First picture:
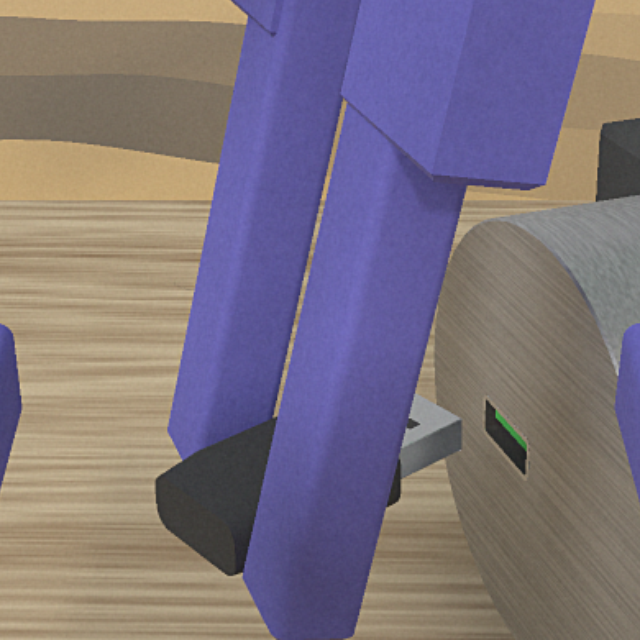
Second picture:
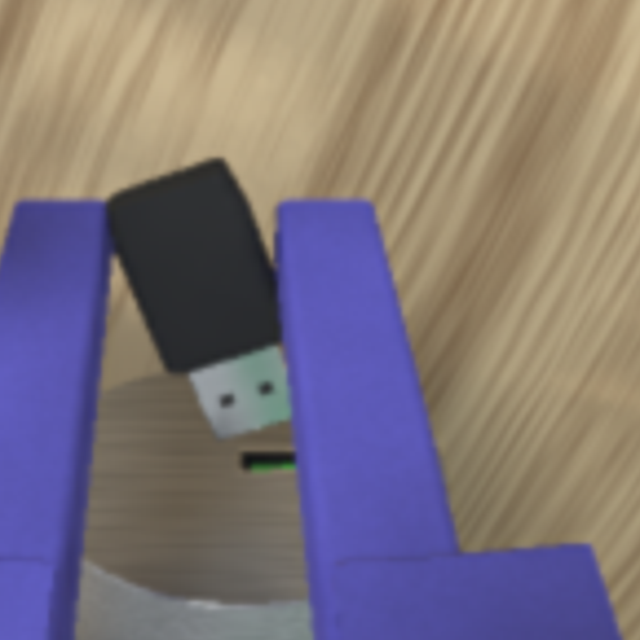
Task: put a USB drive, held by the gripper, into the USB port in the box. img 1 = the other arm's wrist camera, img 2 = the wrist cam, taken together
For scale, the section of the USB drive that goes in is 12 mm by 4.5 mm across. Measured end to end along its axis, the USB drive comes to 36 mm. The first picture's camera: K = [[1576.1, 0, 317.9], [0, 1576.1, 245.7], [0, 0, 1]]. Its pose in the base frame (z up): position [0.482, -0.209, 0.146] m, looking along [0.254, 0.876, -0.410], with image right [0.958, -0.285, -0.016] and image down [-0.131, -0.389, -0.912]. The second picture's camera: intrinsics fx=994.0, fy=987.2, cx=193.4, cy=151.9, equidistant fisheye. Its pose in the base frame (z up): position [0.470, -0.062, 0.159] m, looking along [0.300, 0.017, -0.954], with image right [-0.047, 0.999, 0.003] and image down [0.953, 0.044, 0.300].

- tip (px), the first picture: [429, 415]
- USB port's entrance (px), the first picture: [505, 436]
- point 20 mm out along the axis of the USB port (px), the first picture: [362, 465]
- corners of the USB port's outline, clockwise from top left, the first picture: [486, 398], [527, 443], [525, 476], [485, 430]
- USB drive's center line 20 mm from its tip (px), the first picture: [304, 473]
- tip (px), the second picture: [259, 419]
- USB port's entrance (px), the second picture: [283, 460]
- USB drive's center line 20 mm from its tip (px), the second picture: [208, 294]
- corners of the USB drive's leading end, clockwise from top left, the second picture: [216, 423], [300, 397], [303, 415], [217, 441]
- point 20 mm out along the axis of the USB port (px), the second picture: [289, 343]
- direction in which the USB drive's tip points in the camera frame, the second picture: [0.34, 0.90, 0.27]
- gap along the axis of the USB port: 12.8 mm
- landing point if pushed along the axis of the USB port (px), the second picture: [256, 494]
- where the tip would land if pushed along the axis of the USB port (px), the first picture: [522, 396]
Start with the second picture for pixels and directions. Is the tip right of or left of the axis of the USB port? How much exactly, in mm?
left, 3.6 mm
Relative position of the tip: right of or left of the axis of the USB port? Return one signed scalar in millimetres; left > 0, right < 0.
3.6
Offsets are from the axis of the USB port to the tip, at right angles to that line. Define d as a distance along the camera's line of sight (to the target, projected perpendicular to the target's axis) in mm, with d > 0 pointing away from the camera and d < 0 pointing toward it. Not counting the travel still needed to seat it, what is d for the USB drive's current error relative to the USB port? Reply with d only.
-8.7
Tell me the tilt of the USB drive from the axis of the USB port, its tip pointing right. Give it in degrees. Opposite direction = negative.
20
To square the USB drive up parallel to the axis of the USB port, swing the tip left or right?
left
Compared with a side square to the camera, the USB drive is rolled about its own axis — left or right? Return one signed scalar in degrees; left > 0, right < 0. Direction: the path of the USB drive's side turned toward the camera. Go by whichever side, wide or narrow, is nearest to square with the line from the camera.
8
